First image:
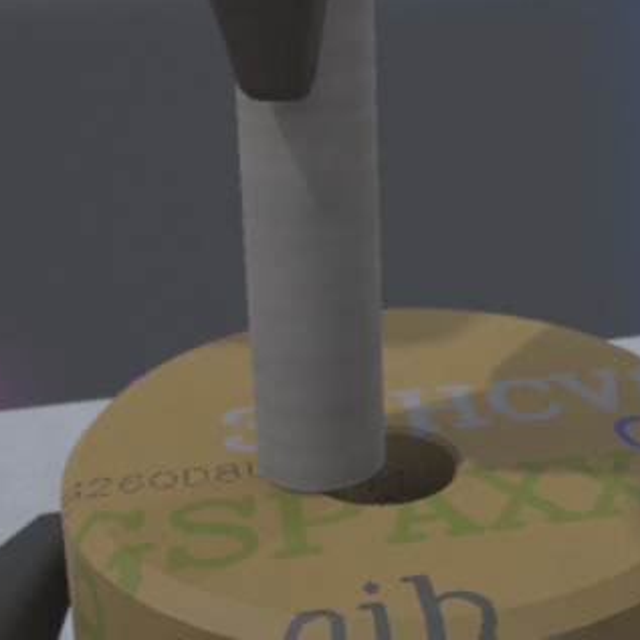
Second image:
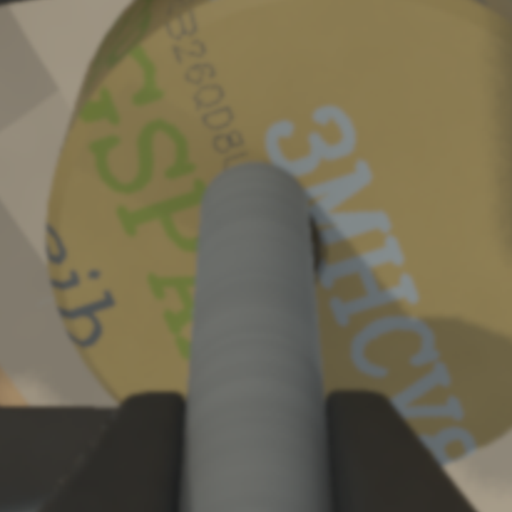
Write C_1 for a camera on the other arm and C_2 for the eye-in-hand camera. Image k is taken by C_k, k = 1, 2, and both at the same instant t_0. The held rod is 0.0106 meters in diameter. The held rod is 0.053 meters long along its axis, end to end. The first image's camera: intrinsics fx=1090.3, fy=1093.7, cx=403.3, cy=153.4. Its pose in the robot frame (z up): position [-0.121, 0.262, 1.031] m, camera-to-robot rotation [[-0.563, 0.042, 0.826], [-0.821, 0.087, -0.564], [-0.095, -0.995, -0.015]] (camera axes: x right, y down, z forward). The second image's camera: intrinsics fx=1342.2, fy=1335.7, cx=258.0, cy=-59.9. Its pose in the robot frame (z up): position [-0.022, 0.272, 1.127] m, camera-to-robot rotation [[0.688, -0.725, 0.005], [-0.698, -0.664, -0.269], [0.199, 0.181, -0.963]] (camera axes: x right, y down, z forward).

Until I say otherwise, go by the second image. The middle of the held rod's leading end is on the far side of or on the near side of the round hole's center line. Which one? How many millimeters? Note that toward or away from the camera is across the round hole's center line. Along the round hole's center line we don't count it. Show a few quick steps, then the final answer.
The second image: leading end at (254, 210), round hole at (261, 253)
The first image: leading end at (321, 457), round hole at (382, 462)
Let g be the gap along the axis, d the offset away from the second image's camera, and s the offset to the right in the second image
s ≈ -0.6 mm
In the second image it looks -4.1 mm out along the axis: 0.5 g + 0.86 d = -4.1
In the first image it looks 0.6 mm out along the axis: 0.88 g - 0.09 d + 0.47 s = 0.6
Solving: g = 0.5 mm, d = -5.0 mm
Answer: 5.0 mm to the near side
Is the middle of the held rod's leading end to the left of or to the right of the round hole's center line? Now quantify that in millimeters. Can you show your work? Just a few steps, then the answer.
Leading end at (254, 210), round hole at (261, 253)
Gap along the axis ≈ 0.5 mm
Pushed straight in, it lands at (254, 208)
Its miss has a component of 6.5 px left
Scale that way ≈ 10.1 px/mm
Offset = 6.5 / 10.1 = 0.6 mm
Answer: 0.6 mm left
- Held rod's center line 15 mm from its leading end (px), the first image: (314, 285)
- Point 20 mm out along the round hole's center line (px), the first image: (376, 230)
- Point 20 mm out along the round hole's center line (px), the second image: (263, 373)
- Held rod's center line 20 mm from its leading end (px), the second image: (255, 326)
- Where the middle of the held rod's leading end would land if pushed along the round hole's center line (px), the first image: (321, 463)
